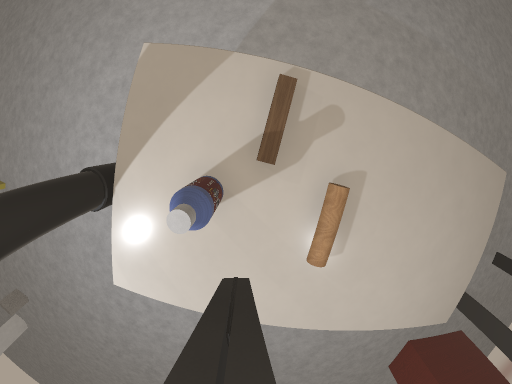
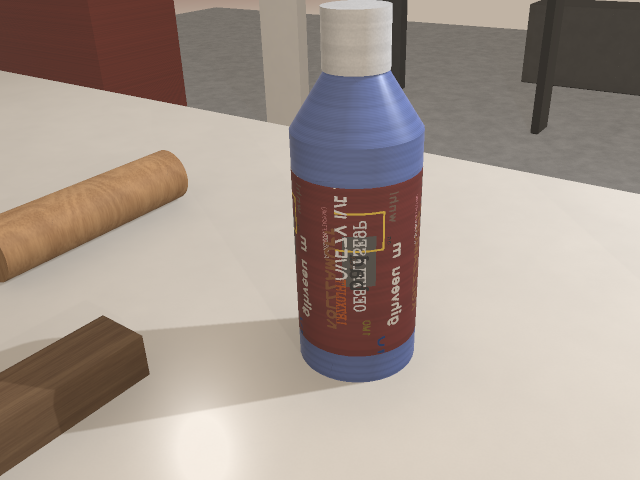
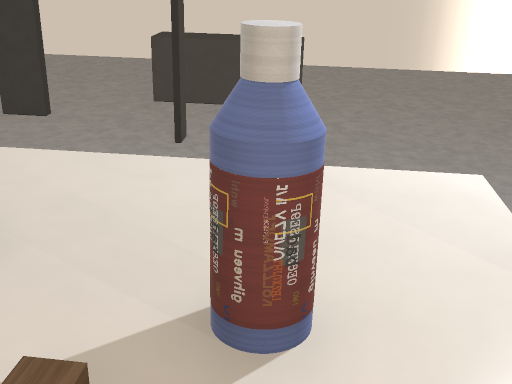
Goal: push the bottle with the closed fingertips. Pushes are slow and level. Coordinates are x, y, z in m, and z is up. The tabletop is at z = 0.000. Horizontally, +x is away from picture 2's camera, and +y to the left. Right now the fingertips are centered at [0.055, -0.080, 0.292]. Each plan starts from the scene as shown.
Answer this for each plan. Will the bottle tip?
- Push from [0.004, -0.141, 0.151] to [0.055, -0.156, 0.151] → Yes
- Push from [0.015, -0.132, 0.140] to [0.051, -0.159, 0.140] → Yes
